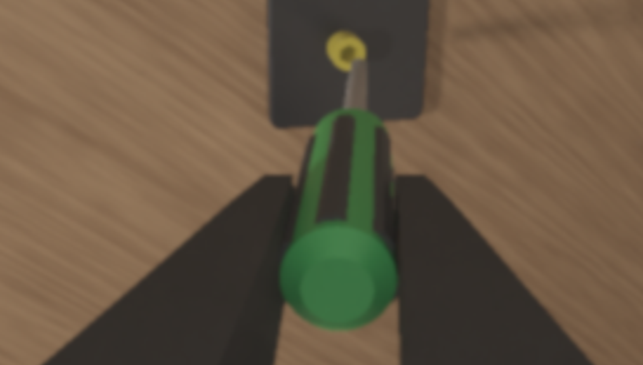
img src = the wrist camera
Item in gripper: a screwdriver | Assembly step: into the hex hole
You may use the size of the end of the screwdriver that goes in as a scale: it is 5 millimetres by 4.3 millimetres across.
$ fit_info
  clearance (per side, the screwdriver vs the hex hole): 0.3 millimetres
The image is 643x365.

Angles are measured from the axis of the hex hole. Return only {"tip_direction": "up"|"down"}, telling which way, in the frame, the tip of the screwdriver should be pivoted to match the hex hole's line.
{"tip_direction": "up"}
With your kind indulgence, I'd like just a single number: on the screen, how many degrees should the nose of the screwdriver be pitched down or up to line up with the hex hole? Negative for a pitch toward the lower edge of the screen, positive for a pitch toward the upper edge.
+7°
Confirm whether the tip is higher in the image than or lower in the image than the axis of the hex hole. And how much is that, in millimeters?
1 mm higher
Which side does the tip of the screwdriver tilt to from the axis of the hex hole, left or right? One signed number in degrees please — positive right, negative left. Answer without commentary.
15
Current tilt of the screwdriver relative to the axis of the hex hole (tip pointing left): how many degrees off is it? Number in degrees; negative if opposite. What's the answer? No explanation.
-15
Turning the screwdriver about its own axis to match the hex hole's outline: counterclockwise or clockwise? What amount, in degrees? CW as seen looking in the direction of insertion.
Unclear from this view: somewhere between 11° clockwise and 24° counterclockwise. A closer look or another angle would help.
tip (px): [359, 66]
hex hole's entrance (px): [348, 54]
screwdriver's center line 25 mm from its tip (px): [357, 87]
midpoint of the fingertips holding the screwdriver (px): [345, 208]
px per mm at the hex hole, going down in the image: 3.3
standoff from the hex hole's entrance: 13 mm
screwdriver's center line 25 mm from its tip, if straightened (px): [383, 97]
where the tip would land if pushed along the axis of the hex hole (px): [348, 52]
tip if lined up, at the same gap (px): [359, 68]
